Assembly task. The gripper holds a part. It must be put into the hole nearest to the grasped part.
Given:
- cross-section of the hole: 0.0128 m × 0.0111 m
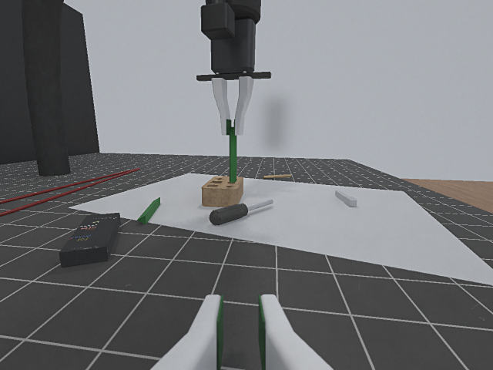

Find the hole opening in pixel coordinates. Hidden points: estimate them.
[229, 186]

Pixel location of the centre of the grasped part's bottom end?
[232, 182]

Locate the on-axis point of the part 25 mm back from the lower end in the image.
[232, 163]

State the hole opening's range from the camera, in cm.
32.6 cm

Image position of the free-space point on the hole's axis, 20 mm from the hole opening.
[229, 171]

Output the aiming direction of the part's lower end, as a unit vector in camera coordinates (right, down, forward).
[-0.01, 0.97, 0.23]

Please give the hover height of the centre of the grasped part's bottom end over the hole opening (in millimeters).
5.6 mm

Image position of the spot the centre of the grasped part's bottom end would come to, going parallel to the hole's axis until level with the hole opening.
[232, 186]

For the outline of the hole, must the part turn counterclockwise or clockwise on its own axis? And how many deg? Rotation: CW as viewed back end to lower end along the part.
Can't tell exactly from this view: somewhere between 6° clockwise and 54° counterclockwise. I'd look again from closer, or from another side.

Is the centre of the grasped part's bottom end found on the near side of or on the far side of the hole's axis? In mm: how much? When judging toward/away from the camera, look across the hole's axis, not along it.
Unclear from this view: probably between 7.0 mm to the near side and 18.0 mm to the far side. A closer look or another angle would help.
